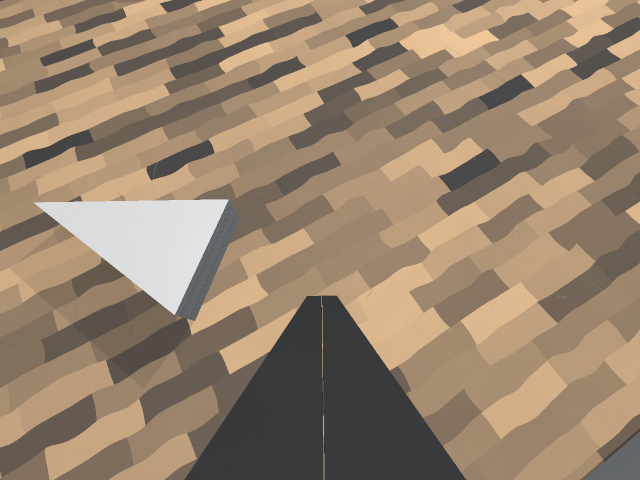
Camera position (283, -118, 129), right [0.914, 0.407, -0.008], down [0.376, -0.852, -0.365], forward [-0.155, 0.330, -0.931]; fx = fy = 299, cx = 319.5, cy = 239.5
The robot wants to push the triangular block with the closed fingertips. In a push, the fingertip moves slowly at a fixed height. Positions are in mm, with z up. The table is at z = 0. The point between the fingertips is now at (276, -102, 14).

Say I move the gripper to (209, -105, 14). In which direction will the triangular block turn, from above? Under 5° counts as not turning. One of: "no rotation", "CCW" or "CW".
no rotation

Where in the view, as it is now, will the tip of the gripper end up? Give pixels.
(170, 245)

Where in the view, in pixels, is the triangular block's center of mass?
(156, 243)
